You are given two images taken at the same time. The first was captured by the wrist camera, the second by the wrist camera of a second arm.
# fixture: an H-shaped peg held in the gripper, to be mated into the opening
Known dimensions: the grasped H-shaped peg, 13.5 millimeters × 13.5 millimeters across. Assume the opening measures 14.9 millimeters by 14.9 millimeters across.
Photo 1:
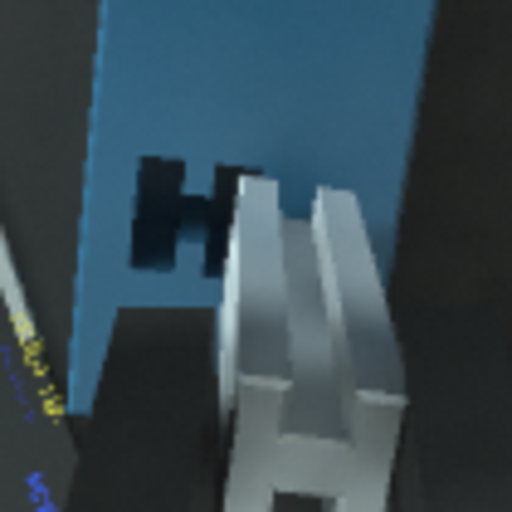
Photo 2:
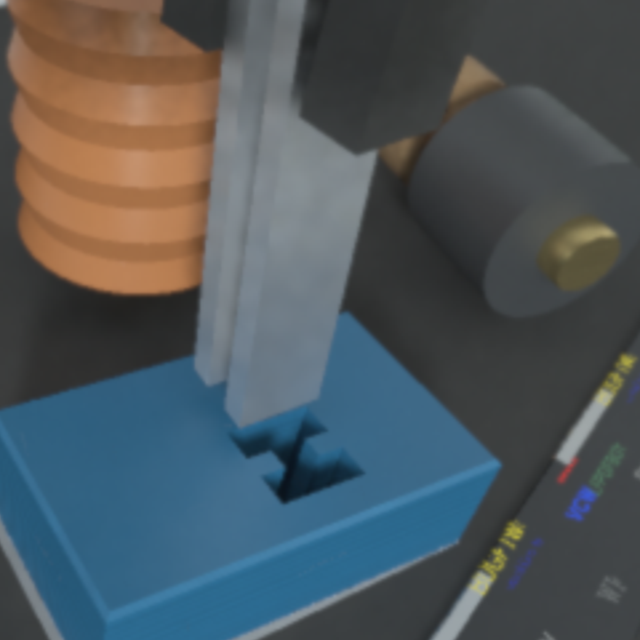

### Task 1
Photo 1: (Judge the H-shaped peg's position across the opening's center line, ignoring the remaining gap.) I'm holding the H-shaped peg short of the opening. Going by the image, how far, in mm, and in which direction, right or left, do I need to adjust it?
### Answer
11 mm, left

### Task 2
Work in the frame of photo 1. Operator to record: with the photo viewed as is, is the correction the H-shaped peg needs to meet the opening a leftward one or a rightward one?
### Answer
Leftward

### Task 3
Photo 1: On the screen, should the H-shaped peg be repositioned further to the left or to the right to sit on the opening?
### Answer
It should be repositioned further to the left.

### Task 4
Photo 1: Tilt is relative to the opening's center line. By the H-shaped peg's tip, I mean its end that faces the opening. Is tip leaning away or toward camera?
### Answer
away

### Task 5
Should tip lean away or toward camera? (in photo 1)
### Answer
toward

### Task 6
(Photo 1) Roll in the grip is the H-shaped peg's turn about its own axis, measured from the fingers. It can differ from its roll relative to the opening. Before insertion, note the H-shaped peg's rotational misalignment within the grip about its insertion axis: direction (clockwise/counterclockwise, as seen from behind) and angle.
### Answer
Clockwise, 10°
